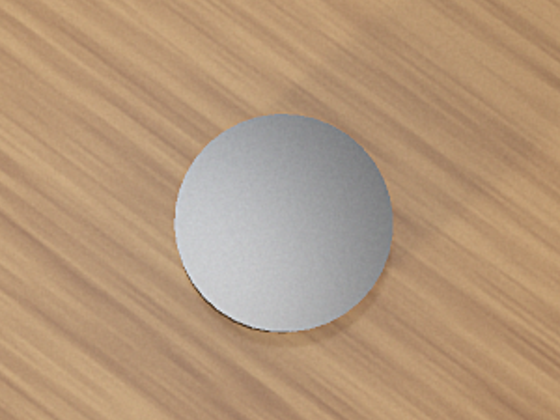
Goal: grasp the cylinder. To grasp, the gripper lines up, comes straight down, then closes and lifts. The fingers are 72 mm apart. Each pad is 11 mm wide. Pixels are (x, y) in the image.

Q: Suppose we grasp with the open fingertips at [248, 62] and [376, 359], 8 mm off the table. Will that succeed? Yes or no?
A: Yes
